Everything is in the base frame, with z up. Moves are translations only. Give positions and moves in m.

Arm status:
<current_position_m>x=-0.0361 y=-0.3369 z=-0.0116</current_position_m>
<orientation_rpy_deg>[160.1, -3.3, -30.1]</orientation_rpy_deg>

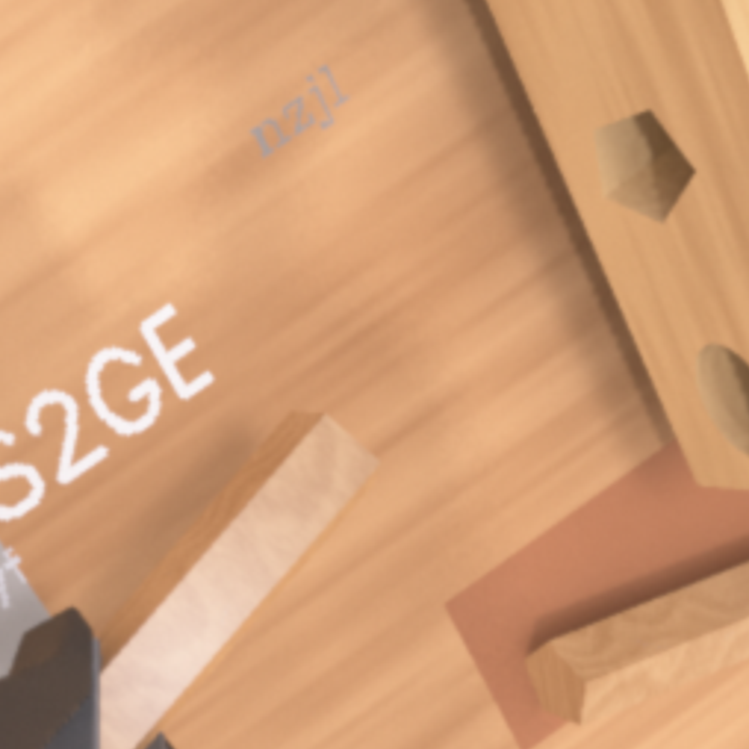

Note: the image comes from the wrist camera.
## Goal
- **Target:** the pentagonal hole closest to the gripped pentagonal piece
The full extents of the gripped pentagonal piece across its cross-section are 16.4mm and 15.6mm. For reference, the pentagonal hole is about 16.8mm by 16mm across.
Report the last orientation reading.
[160.1, -3.3, -30.1]

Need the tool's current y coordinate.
-0.3369

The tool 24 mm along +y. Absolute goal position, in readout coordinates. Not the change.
x=-0.0361 y=-0.3129 z=-0.0116
